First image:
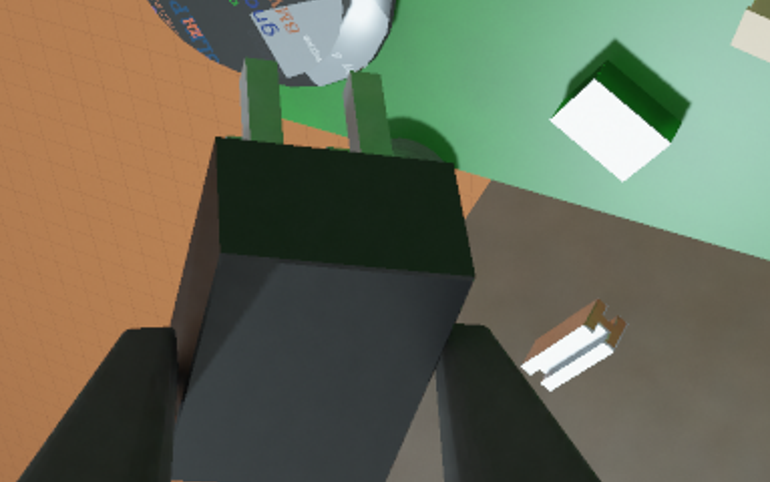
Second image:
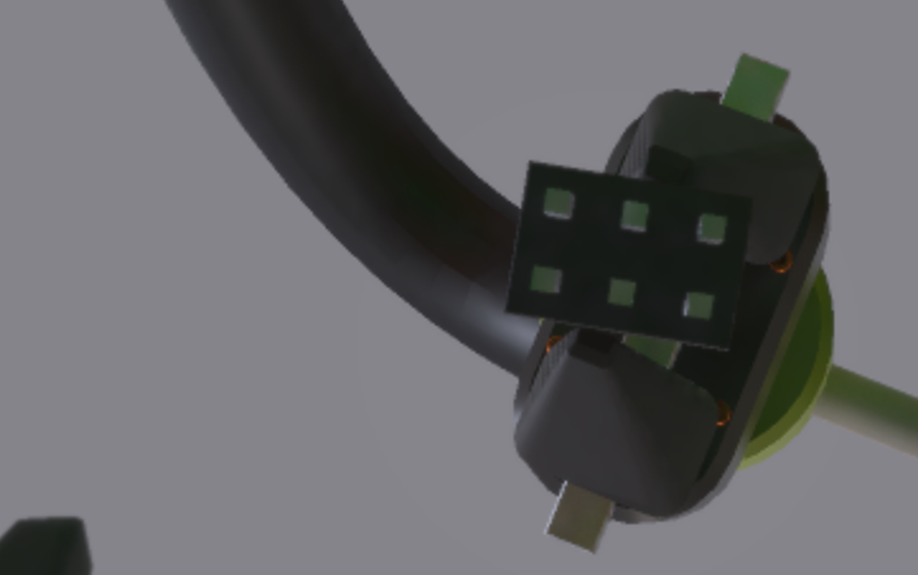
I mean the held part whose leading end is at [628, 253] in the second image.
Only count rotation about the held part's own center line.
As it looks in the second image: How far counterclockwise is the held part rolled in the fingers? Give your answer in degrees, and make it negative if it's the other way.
13
